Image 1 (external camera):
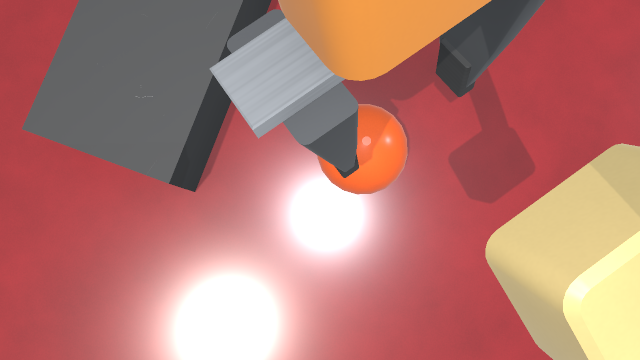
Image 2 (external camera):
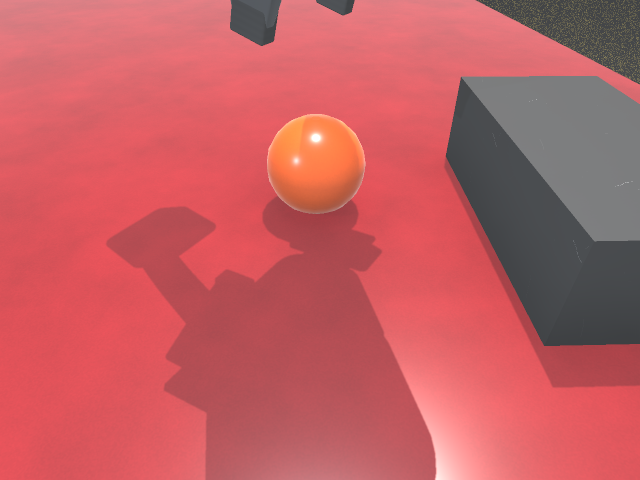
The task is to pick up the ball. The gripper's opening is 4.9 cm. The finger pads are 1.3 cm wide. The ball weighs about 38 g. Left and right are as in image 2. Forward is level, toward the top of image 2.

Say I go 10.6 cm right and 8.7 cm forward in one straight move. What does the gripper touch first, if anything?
Nothing
